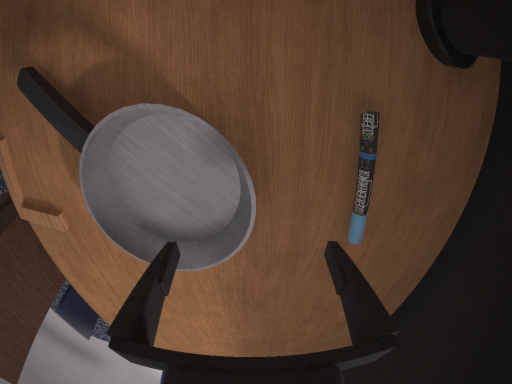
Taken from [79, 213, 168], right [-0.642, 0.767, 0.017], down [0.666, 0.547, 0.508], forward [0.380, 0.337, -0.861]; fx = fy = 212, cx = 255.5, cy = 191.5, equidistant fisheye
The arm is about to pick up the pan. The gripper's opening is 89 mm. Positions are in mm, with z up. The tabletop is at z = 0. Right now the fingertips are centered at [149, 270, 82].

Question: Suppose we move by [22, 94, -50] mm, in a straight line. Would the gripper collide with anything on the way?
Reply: No

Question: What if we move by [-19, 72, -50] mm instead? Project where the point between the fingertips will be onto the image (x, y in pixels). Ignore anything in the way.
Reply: [328, 231]

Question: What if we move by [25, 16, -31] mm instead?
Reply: [248, 247]

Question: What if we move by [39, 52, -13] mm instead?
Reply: [271, 289]

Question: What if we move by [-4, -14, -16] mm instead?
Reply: [238, 217]

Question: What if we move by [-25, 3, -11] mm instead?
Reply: [283, 215]

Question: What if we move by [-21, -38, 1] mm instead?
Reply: [217, 190]
